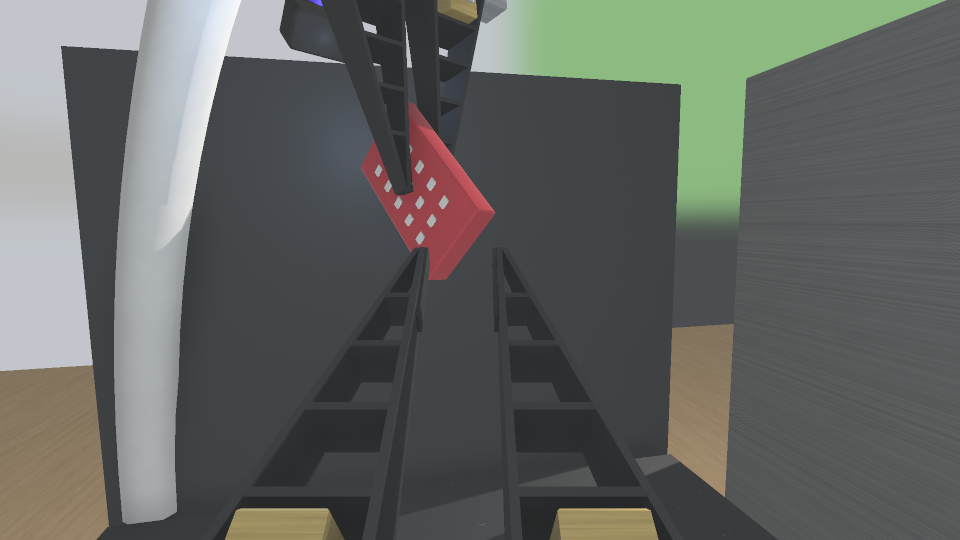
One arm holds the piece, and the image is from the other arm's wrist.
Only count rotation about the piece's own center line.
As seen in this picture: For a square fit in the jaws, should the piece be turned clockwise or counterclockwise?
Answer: Counterclockwise
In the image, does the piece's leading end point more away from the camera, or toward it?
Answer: Toward
